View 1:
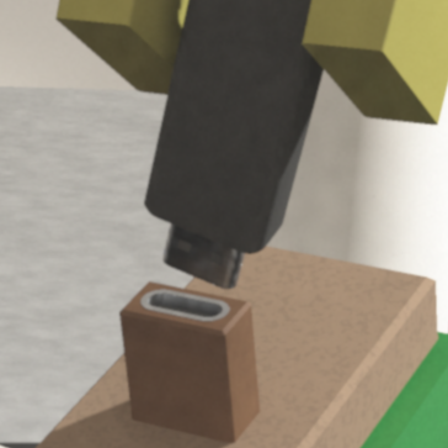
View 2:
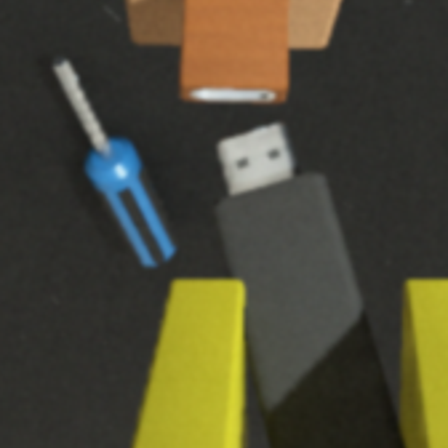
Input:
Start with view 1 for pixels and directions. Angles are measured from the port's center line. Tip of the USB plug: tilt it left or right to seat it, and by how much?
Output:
Right by 15.7°
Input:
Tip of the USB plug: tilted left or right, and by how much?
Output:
Left by 15.7°
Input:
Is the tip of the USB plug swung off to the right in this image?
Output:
No.
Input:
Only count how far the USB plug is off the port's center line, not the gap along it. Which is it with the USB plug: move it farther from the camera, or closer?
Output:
Move it farther from the camera, 1 mm.
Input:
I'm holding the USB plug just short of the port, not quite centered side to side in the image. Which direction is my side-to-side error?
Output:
Rightward.
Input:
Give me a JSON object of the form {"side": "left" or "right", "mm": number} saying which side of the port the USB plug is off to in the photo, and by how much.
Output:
{"side": "right", "mm": 2}
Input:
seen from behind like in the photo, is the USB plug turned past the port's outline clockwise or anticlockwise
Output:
anticlockwise
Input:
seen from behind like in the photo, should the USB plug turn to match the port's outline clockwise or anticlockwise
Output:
clockwise
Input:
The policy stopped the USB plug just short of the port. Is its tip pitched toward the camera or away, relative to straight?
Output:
Its tip is pitched away from the camera.
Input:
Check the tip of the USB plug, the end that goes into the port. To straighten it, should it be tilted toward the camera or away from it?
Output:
Toward the camera
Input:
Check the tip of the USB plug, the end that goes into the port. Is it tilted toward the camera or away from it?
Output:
Away from it
